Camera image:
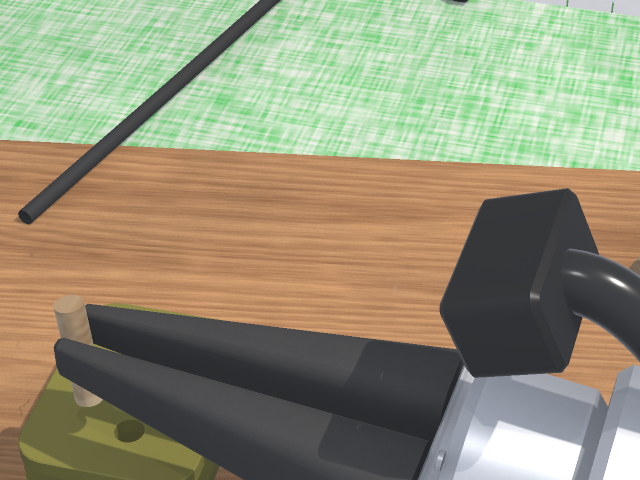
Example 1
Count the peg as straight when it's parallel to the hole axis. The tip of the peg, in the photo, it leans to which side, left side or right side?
right
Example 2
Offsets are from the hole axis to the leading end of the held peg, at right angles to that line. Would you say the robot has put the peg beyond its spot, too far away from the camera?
Yes
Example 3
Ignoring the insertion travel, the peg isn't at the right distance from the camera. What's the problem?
It's too far from the camera.
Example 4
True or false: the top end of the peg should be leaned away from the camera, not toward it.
False
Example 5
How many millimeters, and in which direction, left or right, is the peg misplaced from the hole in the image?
9.5 mm, left
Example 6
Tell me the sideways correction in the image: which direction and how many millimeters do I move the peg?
Right, 9.5 mm
